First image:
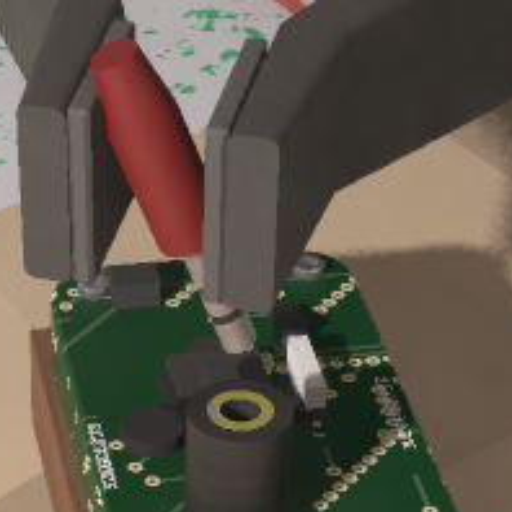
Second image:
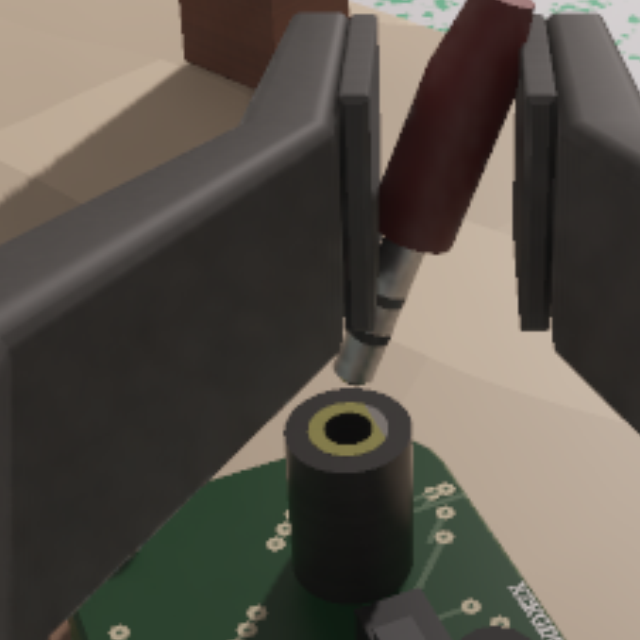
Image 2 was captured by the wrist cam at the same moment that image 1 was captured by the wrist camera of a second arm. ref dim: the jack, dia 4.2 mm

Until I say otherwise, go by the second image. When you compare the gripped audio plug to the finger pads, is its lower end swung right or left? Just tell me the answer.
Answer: left
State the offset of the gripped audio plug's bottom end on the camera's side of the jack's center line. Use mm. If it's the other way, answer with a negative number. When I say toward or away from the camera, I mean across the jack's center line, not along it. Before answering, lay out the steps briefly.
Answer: The second image: lower end at (350, 377), jack at (348, 429)
The first image: lower end at (241, 345), jack at (240, 410)
Let g be the gap along the axis, d the offset away from the second image's camera, and s the offset to the right in the second image
s ≈ 0.4 mm
In the second image it looks 4.1 mm out along the axis: 0.76 g + 0.65 d = 4.1
In the first image it looks 6.3 mm out along the axis: 0.82 g - 0.57 d + 0.07 s = 6.3
Solving: g = 6.6 mm, d = -1.5 mm
Answer: +1.5
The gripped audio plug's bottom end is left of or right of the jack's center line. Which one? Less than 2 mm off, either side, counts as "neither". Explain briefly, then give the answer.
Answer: Lower end at (350, 377), jack at (348, 429)
Gap along the axis ≈ 6.7 mm
Pushed straight in, it lands at (353, 440)
Its miss has a component of 4.3 px right
Scale that way ≈ 12.02 px/mm
Offset = 4.3 / 12.02 = 0.4 mm
Answer: neither
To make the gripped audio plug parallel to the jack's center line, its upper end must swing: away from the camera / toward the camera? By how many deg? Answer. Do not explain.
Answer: toward, 7°
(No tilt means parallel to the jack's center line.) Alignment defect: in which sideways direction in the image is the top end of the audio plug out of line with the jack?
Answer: Right
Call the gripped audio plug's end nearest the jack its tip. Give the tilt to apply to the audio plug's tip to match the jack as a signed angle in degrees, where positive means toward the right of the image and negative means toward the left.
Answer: +21°
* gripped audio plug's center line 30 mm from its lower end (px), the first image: (131, 93)
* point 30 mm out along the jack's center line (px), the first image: (254, 139)
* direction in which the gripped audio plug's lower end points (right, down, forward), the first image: [0.39, 0.64, 0.66]
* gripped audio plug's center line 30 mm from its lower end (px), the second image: (485, 46)
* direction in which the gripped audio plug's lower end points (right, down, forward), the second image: [-0.35, 0.86, 0.36]
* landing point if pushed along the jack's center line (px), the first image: (239, 401)
